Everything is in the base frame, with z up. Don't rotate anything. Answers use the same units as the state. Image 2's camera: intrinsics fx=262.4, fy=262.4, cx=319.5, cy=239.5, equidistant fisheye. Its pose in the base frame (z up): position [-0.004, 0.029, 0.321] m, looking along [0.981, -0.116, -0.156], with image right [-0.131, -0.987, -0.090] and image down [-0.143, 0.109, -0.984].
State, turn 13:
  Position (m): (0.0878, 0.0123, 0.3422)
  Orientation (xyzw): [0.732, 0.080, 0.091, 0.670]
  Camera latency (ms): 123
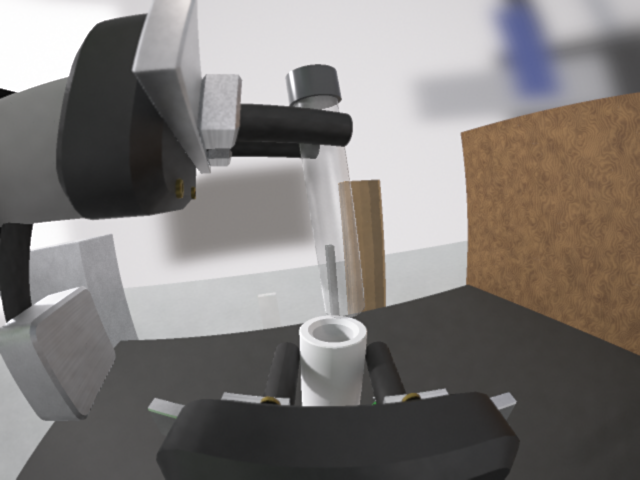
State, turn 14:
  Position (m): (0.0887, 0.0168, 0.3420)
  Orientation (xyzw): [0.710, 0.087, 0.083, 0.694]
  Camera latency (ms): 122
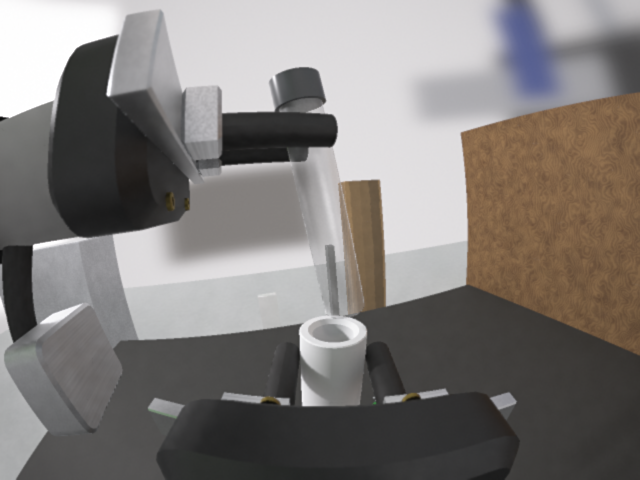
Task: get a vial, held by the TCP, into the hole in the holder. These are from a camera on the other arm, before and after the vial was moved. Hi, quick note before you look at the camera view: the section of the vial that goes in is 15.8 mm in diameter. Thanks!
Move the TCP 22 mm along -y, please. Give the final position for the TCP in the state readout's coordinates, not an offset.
(0.0887, -0.0052, 0.3420)

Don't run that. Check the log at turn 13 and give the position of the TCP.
(0.0878, 0.0123, 0.3422)

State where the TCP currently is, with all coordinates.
(0.0887, 0.0168, 0.3420)

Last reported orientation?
[0.710, 0.087, 0.083, 0.694]
